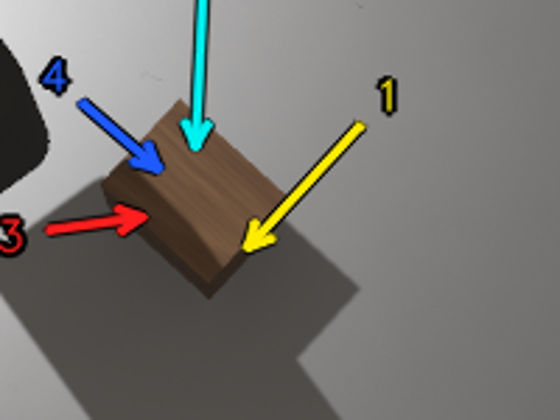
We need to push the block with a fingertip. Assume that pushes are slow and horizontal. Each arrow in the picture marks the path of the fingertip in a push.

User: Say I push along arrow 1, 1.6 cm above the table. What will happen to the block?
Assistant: It slides, and turns clockwise by about 30° (seen from above).
